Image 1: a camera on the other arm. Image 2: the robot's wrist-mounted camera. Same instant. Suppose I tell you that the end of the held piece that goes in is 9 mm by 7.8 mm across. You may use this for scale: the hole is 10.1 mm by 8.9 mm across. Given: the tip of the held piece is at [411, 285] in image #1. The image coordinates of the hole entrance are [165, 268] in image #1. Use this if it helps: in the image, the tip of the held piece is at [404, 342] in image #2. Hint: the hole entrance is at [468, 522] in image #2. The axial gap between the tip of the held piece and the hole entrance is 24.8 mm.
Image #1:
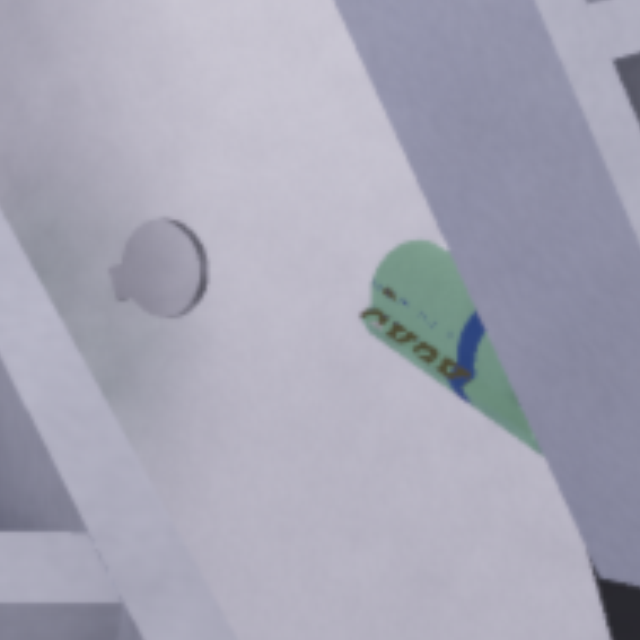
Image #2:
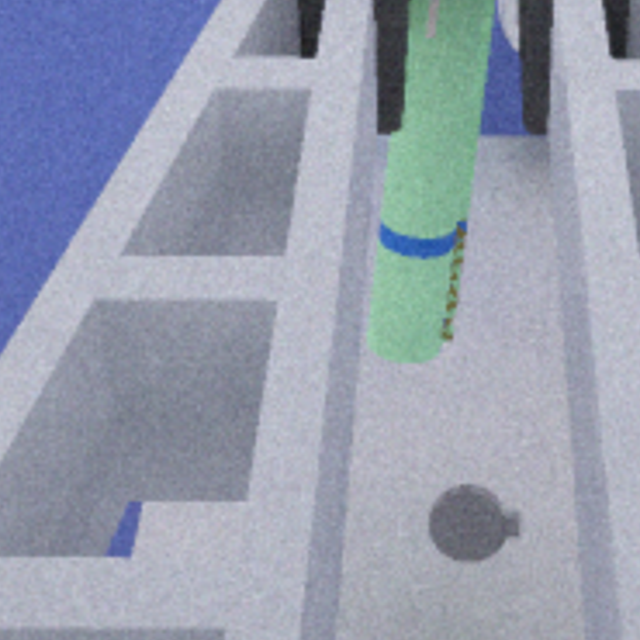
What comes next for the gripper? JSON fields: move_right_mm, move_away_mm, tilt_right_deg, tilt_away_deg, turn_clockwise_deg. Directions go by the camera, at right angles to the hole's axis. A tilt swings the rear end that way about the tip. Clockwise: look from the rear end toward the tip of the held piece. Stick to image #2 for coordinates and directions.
{"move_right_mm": 7.4, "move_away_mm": -3.5, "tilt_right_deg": -5, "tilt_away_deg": -23, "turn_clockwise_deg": 25}
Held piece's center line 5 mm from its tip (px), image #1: [450, 310]
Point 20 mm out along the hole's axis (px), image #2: [474, 405]
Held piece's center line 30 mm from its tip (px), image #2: [437, 62]
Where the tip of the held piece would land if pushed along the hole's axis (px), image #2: [402, 490]
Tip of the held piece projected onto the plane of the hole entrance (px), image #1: [244, 286]
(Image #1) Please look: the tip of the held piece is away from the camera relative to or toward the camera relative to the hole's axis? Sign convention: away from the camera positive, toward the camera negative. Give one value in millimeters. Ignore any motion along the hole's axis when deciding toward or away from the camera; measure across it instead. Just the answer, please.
8.0
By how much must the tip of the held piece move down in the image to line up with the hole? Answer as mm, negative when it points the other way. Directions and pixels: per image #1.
-1.7
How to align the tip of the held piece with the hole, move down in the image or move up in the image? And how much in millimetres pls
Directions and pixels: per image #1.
Up, 1.7 mm
